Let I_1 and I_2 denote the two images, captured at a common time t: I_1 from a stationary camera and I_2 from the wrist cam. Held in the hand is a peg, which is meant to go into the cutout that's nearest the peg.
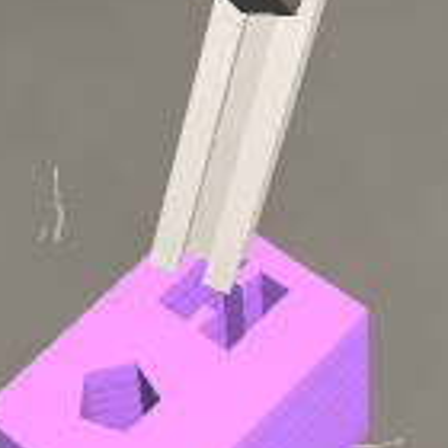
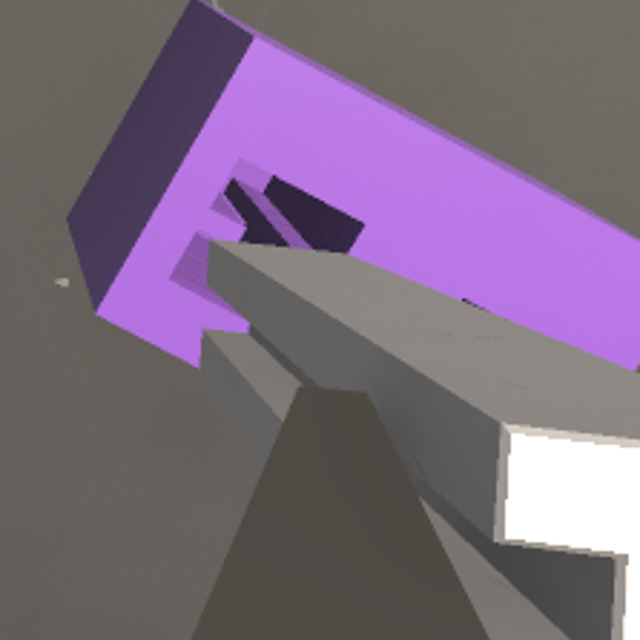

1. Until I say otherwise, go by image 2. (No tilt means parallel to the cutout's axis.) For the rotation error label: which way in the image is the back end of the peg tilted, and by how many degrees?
Left, 3°

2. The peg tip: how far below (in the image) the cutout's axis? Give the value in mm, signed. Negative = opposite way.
+4

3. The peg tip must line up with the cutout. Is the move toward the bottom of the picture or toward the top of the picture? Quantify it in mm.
Up, 4 mm

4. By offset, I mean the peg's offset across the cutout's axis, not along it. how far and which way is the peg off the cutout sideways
2 mm left

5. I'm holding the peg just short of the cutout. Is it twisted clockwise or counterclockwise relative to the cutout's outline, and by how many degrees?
Counterclockwise, 23 degrees.

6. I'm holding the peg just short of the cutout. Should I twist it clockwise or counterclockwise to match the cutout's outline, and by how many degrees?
Clockwise, 23 degrees.

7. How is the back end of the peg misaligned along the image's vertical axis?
Tilted up

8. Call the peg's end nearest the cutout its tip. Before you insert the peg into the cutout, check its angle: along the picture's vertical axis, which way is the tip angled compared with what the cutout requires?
Down
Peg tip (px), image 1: (202, 248)
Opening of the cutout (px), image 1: (223, 295)
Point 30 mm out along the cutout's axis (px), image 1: (214, 191)
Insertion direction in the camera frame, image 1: [0.07, 0.67, 0.74]
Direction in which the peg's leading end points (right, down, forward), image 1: [-0.15, 0.67, 0.73]
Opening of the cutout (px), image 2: (266, 251)
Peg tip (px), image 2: (271, 313)
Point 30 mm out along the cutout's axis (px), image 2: (339, 347)
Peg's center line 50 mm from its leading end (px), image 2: (393, 408)
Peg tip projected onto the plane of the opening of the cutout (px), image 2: (250, 281)
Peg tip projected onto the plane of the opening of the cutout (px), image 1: (205, 284)
